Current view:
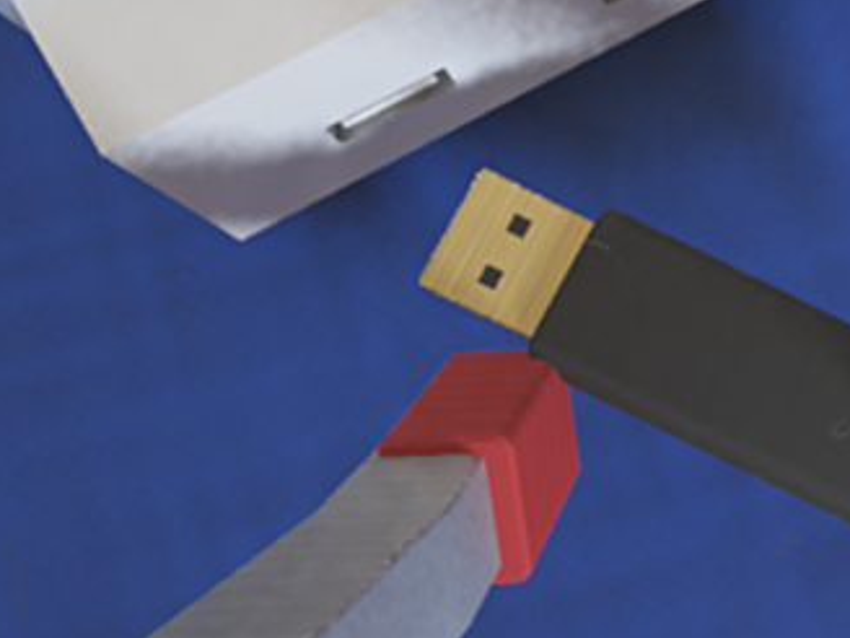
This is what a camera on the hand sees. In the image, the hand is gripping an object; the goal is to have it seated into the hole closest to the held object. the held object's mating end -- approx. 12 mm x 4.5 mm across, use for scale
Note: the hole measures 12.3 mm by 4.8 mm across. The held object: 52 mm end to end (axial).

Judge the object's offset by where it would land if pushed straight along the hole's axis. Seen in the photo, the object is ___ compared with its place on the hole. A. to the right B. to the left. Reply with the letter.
B
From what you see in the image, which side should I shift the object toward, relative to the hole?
The right
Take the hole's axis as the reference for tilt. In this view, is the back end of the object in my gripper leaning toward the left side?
No
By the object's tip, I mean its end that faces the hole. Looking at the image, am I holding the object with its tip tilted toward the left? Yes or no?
Yes
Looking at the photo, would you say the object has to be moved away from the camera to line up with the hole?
Yes
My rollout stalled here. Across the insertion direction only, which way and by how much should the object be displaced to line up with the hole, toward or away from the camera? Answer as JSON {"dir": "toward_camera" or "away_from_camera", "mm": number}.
{"dir": "away_from_camera", "mm": 3.9}
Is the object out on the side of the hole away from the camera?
No
